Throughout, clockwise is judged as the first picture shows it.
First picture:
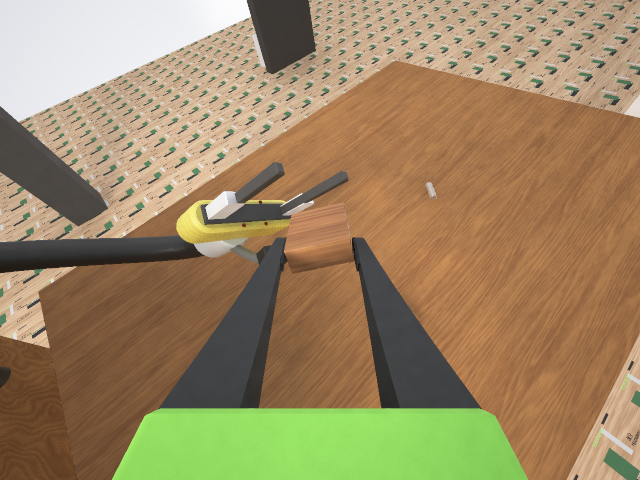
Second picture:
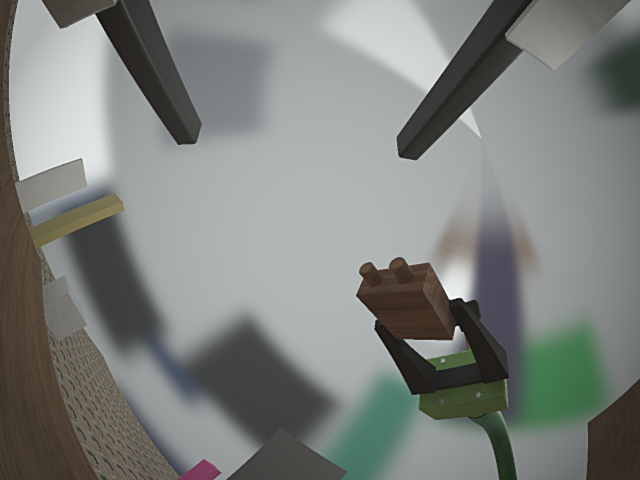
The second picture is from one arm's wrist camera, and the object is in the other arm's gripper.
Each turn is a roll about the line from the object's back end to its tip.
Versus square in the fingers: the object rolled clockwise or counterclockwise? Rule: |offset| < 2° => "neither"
counterclockwise
